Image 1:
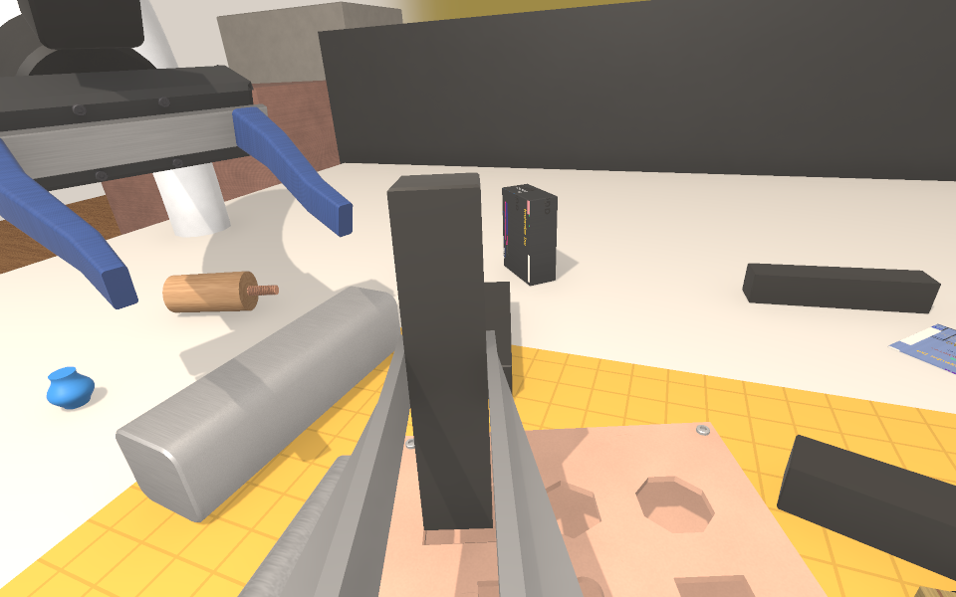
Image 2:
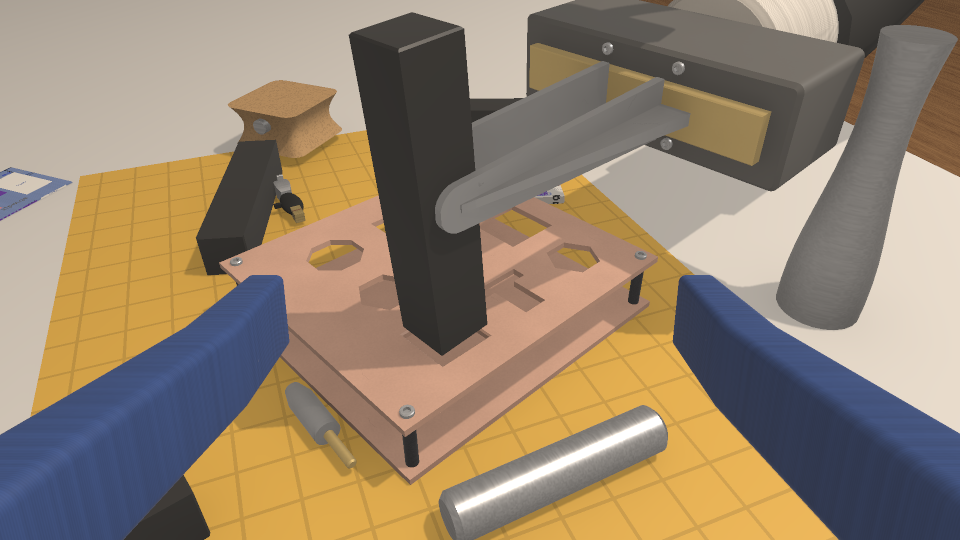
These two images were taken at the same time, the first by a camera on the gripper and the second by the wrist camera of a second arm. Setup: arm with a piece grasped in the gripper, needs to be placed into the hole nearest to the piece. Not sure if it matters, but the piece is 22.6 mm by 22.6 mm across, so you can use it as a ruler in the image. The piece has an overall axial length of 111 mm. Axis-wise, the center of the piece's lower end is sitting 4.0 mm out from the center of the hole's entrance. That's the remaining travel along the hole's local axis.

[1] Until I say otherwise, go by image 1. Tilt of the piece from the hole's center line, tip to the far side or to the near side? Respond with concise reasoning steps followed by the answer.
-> Tip at [459, 504]
50 mm back along its center line: [450, 381]
If it were straight, that would be at [448, 387]
The difference has a component of 6.8 px to the far side
At about 1.94 px/mm, that's 6.8 / 1.94 = 3.5 mm
Its tail end leans asin(3.5 / 50) = 4° that way, so its tip points to the near side
Answer: Near side
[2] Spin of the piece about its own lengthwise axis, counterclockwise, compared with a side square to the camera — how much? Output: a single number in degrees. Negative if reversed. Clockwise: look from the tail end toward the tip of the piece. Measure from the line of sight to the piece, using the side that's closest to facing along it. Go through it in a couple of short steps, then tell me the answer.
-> Across its tip, its midline runs from [429, 505] to [489, 503]
Square to the camera, that would run from [429, 507] to [489, 501]
So it's rolled about 4° clockwise
Answer: -4
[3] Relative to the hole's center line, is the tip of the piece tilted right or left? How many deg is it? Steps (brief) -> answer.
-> Tip at [459, 504]
50 mm back along its center line: [450, 381]
If it were straight, that would be at [448, 387]
The difference has a component of 2.5 px right
At about 3.28 px/mm, that's 2.5 / 3.28 = 0.8 mm
Its tail end leans asin(0.8 / 50) = 1° that way, so its tip points left
Answer: 1° left
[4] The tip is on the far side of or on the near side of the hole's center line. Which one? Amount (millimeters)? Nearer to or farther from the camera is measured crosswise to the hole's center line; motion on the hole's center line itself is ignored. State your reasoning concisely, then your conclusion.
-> Image 1: tip at [459, 504], hole at [460, 512]
Image 2: tip at [445, 326], hole at [445, 334]
Let g be the gap along the axis, d the offset away from image 1's camera, and s the offset to the right in image 1
s ≈ 0.0 mm
In image 1 it looks 2.5 mm out along the axis: 0.65 g + 0.76 d = 2.5
In image 2 it looks 3.0 mm out along the axis: 0.75 g - 0.46 d + 0.47 s = 3.0
Solving: g = 3.9 mm, d = -0.1 mm
Answer: 0.1 mm to the near side
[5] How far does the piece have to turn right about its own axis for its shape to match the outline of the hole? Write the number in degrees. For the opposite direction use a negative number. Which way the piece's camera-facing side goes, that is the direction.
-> 0
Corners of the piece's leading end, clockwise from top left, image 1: [431, 483], [488, 481], [490, 528], [426, 530]
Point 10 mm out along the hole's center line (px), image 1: [458, 492]
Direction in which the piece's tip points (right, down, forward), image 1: [0.04, 0.92, 0.38]
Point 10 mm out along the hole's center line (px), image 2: [444, 314]
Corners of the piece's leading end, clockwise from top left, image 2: [406, 327], [448, 300], [485, 325], [442, 355]
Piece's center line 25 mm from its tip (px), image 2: [438, 275]
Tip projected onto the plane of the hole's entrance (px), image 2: [445, 334]
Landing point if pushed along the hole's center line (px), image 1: [460, 512]
